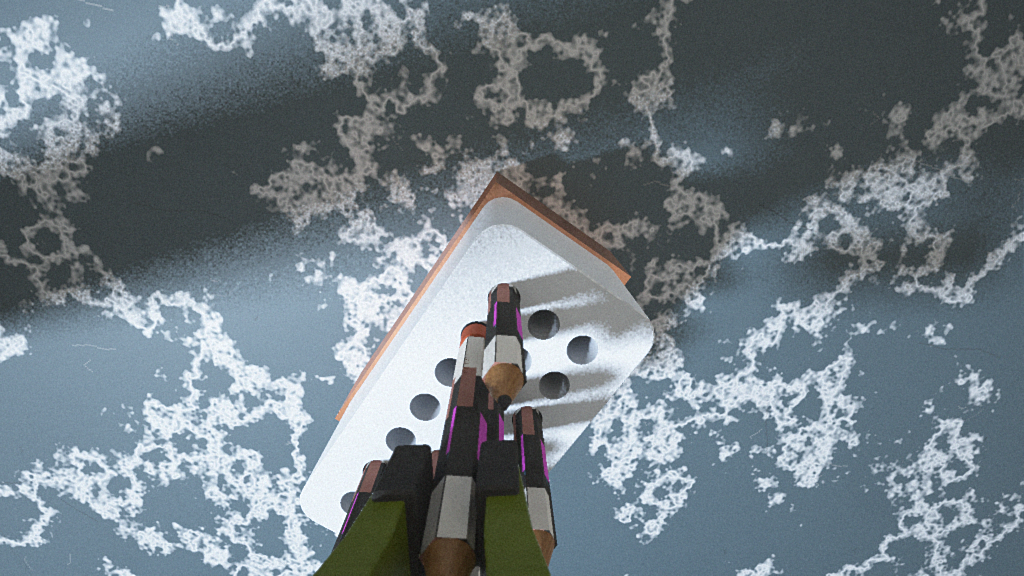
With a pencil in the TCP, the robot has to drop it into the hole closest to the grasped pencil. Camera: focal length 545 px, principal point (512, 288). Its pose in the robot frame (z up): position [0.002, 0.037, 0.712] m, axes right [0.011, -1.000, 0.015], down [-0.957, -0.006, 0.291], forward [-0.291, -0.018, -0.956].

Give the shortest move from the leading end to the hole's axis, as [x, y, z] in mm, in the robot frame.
[0.0, 0.0, 0.0]
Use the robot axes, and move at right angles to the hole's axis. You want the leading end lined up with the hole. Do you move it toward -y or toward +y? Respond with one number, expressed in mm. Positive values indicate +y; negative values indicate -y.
0.0
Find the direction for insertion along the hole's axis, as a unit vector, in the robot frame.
[0.00, 0.00, -1.00]
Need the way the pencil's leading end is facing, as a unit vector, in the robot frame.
[0.00, 0.00, -1.00]
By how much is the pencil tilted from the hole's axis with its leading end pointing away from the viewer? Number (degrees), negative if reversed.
0
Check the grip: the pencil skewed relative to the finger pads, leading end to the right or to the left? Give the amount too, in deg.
0°
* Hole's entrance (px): (476, 336)
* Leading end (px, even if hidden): (476, 336)
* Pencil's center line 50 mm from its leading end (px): (465, 426)
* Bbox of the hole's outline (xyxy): [460, 321, 492, 351]
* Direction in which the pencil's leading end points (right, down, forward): [-0.02, -0.29, 0.96]
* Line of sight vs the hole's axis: 22°
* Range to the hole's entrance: 16.4 cm
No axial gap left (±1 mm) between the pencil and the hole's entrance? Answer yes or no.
Yes
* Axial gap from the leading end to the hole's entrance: 0.2 mm
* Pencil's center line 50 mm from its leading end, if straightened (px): (465, 426)
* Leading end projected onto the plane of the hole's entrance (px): (476, 336)
